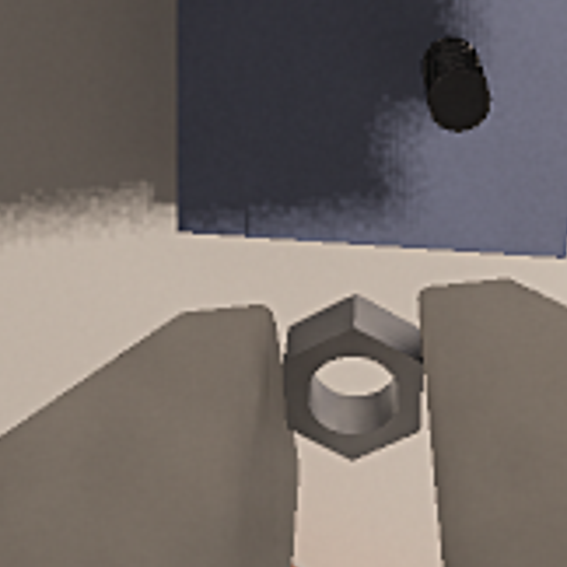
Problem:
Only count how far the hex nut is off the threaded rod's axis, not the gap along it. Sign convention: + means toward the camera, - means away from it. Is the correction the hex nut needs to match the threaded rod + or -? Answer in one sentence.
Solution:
The correction is +.
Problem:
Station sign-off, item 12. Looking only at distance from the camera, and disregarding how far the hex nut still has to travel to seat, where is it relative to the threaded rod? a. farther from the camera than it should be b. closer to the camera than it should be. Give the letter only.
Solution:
a
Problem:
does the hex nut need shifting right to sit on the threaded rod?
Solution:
yes
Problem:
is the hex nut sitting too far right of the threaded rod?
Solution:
no
